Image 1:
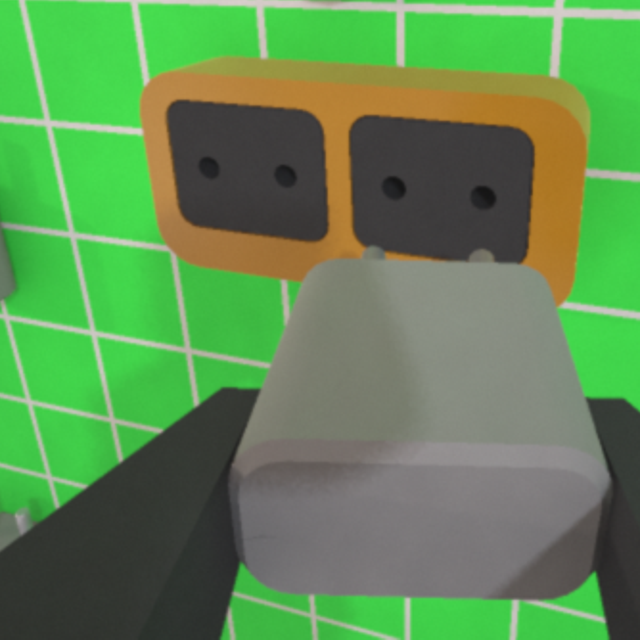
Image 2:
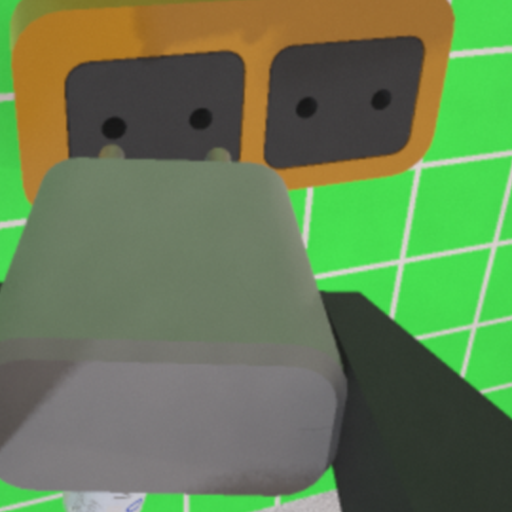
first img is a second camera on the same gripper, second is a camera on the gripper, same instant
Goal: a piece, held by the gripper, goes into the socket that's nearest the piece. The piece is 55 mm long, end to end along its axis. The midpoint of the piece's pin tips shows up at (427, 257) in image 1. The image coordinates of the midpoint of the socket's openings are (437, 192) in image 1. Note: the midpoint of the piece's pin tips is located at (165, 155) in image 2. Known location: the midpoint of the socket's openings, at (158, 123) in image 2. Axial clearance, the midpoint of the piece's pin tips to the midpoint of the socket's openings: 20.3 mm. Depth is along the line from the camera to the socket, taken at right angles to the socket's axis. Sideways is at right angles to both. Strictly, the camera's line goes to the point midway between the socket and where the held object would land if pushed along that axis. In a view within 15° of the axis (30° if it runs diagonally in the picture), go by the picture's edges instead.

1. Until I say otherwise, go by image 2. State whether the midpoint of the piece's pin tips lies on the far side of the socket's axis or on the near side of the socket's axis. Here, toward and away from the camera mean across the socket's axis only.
near side

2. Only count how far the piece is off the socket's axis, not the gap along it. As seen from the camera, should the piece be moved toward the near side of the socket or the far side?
far

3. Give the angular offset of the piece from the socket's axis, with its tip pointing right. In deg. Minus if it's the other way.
13

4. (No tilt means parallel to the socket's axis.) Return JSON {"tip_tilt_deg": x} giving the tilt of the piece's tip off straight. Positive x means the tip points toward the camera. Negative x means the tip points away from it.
{"tip_tilt_deg": -7}

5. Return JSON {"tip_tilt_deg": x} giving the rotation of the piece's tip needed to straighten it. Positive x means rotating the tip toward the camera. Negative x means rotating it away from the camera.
{"tip_tilt_deg": 7}

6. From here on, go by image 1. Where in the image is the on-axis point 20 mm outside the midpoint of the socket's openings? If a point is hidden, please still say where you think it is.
(409, 233)

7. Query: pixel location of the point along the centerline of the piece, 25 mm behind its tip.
(425, 343)

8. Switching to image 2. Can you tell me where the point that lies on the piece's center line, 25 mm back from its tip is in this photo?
(162, 241)

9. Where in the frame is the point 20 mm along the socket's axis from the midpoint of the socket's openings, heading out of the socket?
(183, 171)

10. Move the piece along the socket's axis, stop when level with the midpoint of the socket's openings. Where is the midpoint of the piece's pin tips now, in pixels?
(142, 108)

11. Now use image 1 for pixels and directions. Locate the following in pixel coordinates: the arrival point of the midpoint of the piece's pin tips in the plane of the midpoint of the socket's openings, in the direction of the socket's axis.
(453, 212)

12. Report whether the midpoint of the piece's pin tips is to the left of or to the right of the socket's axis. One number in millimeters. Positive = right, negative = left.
3

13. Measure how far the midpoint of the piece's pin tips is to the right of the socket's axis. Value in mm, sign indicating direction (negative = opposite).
3
